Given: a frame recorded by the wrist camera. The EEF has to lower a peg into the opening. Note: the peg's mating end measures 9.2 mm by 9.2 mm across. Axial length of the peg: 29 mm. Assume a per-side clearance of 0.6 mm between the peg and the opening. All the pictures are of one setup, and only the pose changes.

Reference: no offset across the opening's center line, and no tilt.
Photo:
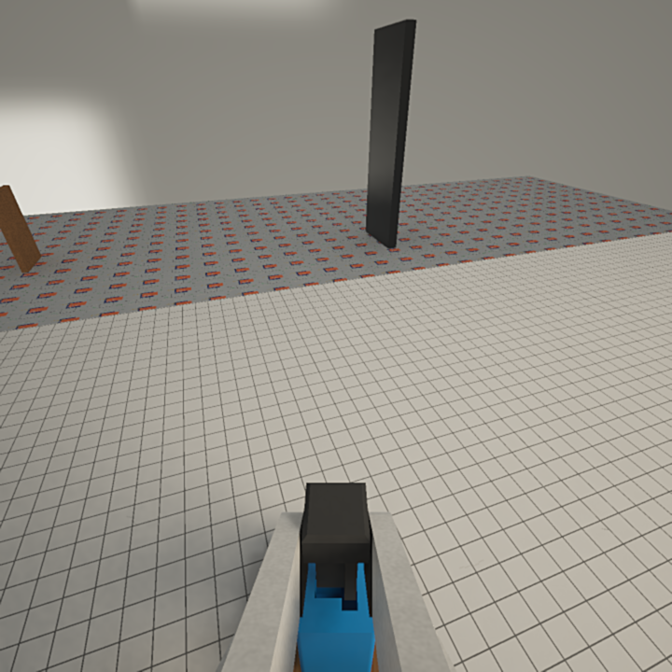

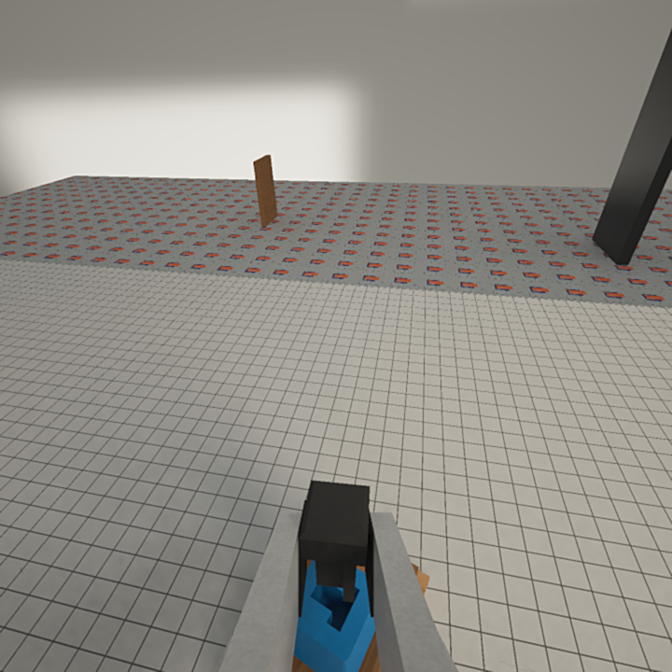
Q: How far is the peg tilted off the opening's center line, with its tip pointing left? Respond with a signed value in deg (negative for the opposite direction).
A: 1

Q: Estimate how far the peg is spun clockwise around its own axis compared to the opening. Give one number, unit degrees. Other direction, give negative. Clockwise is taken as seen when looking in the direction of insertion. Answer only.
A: -24

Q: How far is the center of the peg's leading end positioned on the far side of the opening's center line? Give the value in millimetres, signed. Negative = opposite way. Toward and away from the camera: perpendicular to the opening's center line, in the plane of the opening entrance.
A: 0.4

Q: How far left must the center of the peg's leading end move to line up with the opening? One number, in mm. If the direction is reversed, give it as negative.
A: 1.3
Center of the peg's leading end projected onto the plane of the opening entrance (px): (337, 596)
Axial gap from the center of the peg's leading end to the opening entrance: 10.0 mm

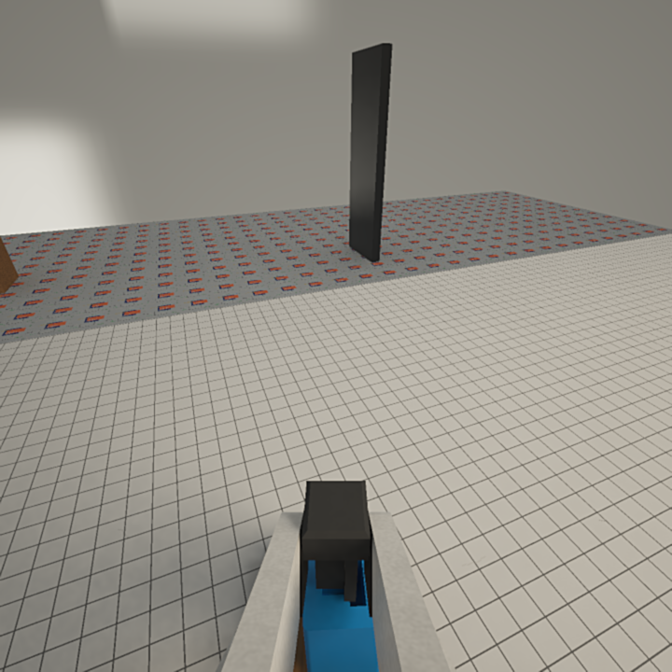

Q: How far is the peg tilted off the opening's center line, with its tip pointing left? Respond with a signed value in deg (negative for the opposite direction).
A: 0

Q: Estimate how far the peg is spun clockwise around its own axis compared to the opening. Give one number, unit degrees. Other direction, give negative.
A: 3

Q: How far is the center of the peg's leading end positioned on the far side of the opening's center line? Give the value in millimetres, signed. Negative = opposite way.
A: -0.1

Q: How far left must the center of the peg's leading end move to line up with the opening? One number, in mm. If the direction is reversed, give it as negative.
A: -1.7
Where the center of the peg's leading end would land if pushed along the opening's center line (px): (335, 582)
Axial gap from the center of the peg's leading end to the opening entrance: 1.3 mm
